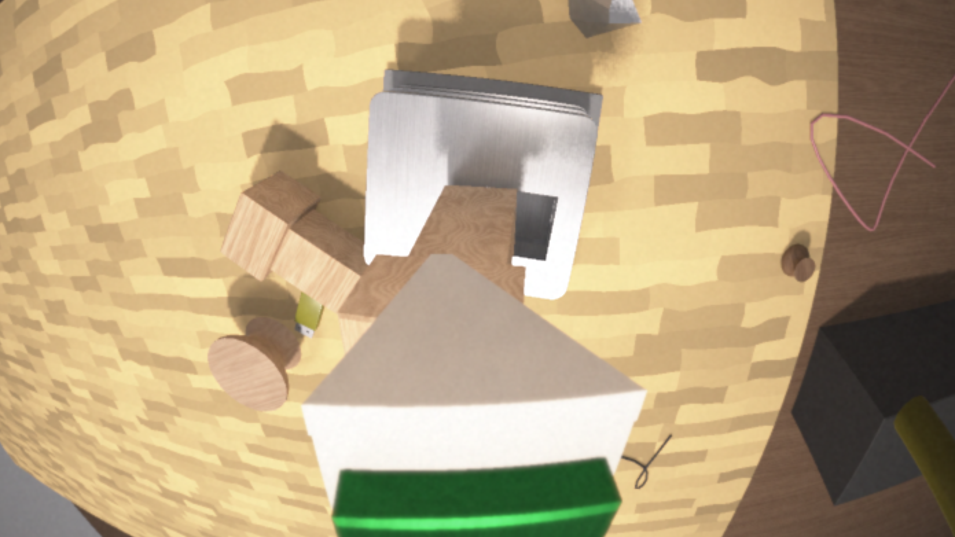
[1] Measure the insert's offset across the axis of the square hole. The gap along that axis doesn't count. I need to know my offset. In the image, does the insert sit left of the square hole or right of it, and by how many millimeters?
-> Left of it, 17 mm

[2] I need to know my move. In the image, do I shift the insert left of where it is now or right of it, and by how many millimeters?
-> Right of it, 17 mm

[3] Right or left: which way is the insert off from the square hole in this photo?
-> It's off to the left.

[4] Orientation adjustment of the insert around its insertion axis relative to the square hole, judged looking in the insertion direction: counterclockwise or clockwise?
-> clockwise

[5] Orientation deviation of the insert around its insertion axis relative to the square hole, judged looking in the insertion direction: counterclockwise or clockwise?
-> counterclockwise

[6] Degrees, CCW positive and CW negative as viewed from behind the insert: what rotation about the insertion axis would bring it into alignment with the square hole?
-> -5.3°

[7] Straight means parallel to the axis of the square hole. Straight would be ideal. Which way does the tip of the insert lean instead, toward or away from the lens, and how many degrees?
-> Toward the lens, 4.1°

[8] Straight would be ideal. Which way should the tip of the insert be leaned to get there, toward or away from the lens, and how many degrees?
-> Away from the lens, 4.1°

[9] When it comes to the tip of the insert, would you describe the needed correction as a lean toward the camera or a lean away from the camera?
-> Away
